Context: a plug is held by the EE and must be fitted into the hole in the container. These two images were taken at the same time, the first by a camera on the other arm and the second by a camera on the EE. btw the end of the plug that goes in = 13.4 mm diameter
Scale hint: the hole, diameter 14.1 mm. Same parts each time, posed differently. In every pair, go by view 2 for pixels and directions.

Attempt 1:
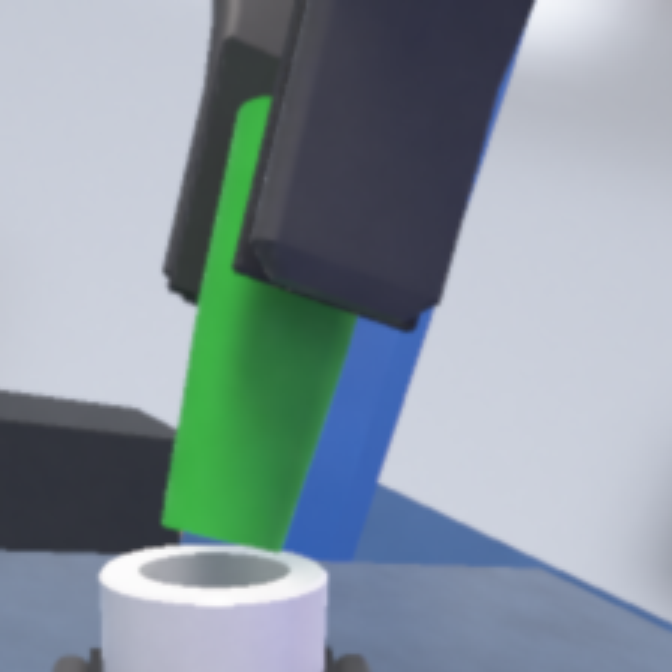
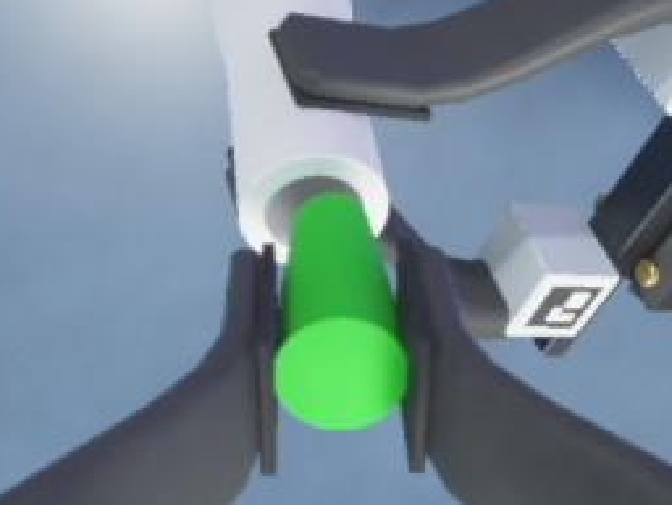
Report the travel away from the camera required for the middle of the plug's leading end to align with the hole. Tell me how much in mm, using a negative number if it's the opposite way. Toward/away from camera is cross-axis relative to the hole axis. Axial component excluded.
-0.3

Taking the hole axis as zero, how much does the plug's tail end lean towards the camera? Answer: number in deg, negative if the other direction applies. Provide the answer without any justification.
17

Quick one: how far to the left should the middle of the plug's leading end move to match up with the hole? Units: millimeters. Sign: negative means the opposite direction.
2.0

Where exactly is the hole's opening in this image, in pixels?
(314, 214)

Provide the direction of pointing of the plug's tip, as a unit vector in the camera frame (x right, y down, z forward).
[-0.01, -0.52, 0.86]

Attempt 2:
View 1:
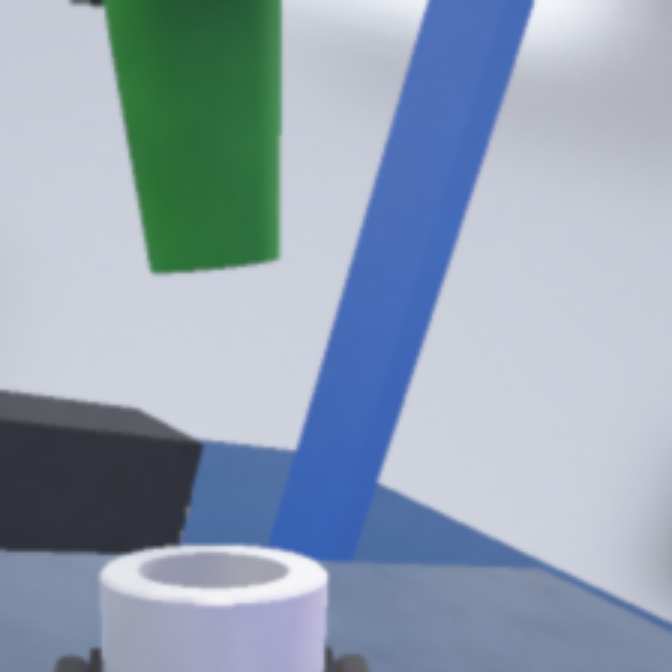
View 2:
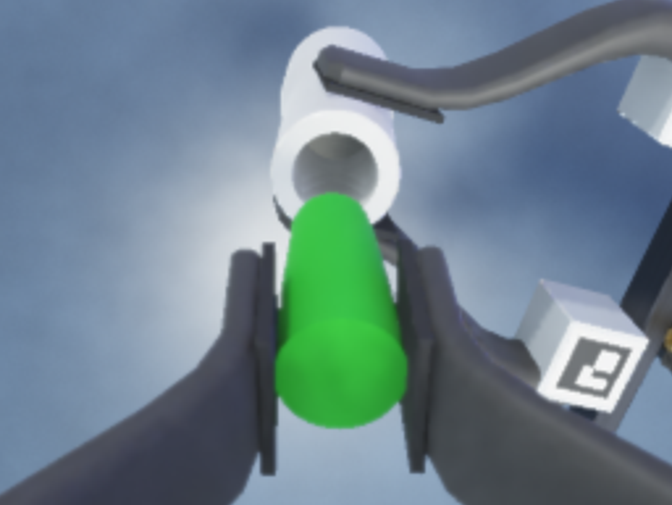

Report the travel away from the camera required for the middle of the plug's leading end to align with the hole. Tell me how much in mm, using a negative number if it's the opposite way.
0.0

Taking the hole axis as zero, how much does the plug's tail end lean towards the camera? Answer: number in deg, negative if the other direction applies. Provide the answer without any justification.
-7

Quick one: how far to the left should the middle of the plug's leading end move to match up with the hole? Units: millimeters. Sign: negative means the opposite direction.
-0.3

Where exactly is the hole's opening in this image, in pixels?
(335, 175)

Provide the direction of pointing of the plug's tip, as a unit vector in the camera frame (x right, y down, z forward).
[-0.01, -0.52, 0.86]
